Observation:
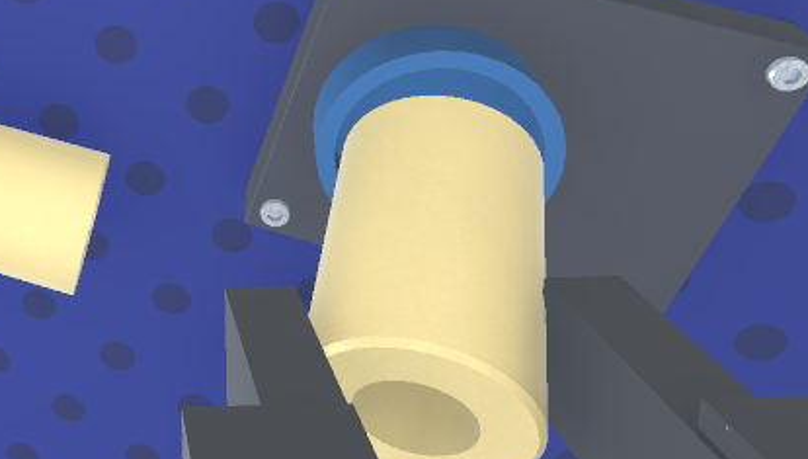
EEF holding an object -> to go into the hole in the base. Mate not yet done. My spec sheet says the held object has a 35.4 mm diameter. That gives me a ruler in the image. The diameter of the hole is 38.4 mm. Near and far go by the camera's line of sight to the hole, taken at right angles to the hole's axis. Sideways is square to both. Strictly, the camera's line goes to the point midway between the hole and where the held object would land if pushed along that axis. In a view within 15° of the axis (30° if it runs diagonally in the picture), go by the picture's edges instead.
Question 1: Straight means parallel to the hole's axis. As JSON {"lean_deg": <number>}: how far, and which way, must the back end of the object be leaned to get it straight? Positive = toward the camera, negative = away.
{"lean_deg": 10}
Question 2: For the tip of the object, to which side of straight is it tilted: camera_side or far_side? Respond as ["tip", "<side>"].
["tip", "camera_side"]
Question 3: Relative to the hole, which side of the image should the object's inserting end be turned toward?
Left
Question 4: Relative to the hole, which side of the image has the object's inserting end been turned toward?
Right
